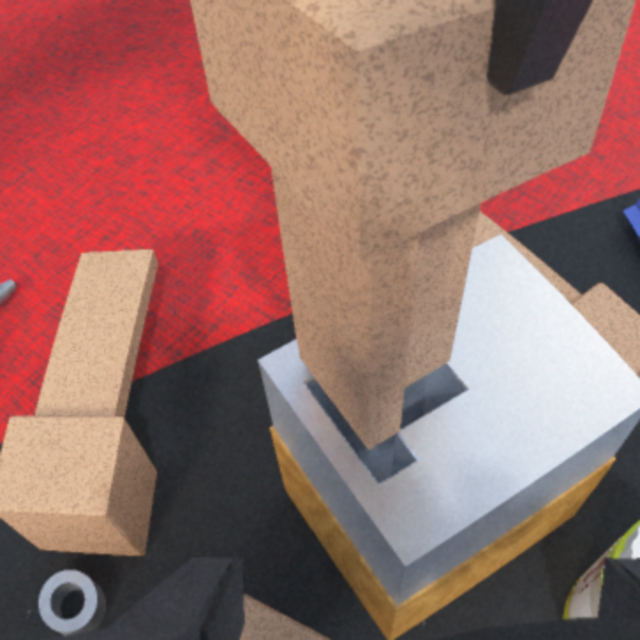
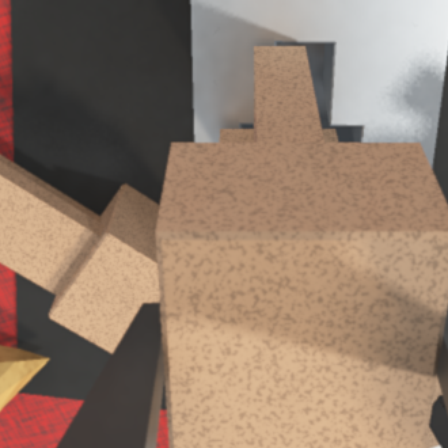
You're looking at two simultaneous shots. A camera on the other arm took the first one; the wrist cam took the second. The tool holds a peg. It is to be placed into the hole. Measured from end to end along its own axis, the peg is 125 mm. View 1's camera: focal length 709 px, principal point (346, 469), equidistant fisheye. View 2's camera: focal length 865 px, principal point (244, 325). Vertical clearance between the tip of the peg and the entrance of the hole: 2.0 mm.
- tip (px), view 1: (385, 373)
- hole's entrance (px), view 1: (396, 398)
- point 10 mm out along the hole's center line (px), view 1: (398, 379)
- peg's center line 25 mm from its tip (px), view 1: (387, 321)
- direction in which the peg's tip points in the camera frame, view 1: [0.02, 0.38, 0.92]
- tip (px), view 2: (278, 103)
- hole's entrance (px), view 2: (302, 105)
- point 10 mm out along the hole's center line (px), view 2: (303, 117)
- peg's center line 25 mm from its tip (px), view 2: (281, 136)
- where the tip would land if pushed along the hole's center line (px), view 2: (278, 101)
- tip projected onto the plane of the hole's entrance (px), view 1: (384, 377)
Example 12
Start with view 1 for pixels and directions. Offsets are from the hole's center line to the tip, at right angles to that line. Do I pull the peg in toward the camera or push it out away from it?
Pull it in toward the camera, 6.3 mm.
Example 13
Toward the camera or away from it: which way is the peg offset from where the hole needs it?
Away
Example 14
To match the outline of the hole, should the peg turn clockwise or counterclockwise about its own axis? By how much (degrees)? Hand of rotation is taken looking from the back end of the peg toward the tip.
0 degrees
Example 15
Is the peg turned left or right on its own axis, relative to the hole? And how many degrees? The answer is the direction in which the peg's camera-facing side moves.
0 degrees
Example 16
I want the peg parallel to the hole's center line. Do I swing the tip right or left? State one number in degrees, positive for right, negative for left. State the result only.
0
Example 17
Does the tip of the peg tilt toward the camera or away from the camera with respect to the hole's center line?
away
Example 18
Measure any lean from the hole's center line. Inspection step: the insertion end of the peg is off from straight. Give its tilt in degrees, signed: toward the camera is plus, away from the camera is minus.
-2°
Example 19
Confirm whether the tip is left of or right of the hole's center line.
left
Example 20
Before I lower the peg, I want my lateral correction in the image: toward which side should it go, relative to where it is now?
The right.
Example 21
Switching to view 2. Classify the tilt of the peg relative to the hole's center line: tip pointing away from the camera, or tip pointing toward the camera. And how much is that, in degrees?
1 degree toward
